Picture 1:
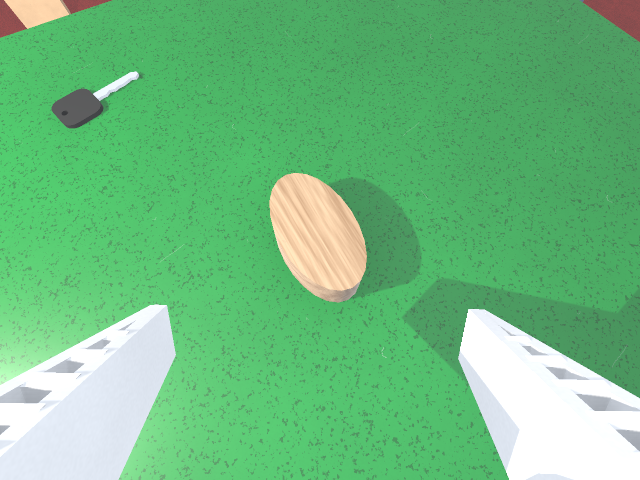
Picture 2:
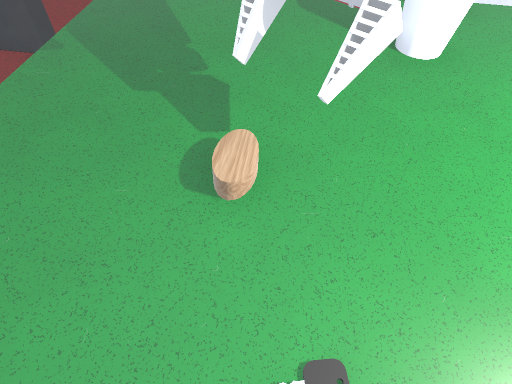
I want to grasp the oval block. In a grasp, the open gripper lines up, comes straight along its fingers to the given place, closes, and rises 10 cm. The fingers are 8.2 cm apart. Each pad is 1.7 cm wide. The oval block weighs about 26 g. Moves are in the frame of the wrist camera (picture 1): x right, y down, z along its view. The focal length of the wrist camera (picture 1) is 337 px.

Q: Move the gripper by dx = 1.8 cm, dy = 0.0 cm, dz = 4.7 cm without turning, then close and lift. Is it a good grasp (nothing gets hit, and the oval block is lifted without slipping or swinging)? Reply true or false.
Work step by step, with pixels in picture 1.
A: Open fingertips: [263, 301] and [458, 304]
Their height above the table: 2.4 cm
Way in: clear.
Between the pads: nothing. They close 0.5 cm short of it.
Answer: false

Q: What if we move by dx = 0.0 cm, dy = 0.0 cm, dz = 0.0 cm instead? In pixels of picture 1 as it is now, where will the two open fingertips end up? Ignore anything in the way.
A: [169, 330] and [461, 334]

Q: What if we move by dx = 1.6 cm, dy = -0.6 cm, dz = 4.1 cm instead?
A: [257, 287] and [460, 290]

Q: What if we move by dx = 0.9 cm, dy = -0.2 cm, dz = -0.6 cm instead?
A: [197, 328] and [509, 332]
